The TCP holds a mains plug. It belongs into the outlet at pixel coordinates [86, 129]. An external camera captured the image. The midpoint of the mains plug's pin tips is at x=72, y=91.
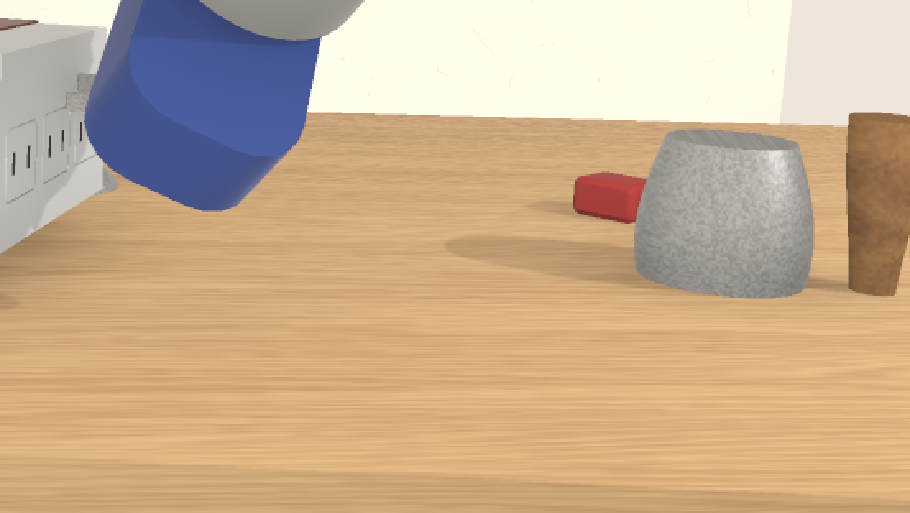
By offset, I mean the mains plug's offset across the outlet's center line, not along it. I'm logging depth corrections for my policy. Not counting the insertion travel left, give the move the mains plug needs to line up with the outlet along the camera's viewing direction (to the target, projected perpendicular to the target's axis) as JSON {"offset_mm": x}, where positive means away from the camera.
{"offset_mm": 20}
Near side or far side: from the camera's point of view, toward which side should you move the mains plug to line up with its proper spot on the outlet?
Far side
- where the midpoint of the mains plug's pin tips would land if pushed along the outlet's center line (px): x=71, y=91
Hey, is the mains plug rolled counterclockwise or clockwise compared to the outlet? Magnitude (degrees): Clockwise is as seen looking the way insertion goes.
counterclockwise, 22 degrees
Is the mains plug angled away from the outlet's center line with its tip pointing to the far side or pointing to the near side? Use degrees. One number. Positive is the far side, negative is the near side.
0
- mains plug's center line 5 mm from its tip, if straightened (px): x=87, y=93
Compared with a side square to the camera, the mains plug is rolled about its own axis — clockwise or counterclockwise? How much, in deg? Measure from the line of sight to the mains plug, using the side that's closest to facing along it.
counterclockwise, 29 degrees
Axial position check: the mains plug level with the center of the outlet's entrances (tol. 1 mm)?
yes
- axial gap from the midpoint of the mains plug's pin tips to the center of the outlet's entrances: 0.0 cm
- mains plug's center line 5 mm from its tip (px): x=87, y=92
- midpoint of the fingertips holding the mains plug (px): x=138, y=99
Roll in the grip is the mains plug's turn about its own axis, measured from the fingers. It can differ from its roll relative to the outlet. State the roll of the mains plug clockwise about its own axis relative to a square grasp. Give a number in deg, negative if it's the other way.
19
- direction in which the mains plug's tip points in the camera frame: [-0.98, -0.06, 0.17]
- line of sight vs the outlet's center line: 73 degrees
